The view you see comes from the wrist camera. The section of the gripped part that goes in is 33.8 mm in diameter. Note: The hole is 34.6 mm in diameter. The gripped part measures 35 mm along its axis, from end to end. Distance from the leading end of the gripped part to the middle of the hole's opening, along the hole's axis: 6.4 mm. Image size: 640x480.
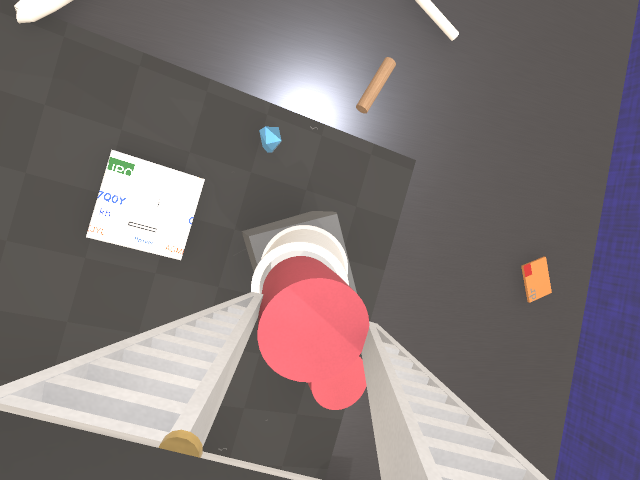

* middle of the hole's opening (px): (300, 290)
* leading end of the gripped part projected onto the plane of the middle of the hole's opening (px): (300, 286)

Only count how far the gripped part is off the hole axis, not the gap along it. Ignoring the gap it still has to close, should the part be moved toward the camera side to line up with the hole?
No

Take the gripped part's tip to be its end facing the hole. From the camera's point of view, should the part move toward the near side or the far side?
Toward the far side.
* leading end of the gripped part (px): (299, 291)

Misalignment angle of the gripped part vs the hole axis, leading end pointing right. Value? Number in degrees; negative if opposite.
-12.0

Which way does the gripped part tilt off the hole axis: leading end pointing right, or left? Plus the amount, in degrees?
left, 12.0°
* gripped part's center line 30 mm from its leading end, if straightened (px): (293, 320)

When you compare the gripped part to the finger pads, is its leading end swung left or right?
left
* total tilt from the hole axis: 12.1°
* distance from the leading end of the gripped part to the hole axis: 1.6 mm
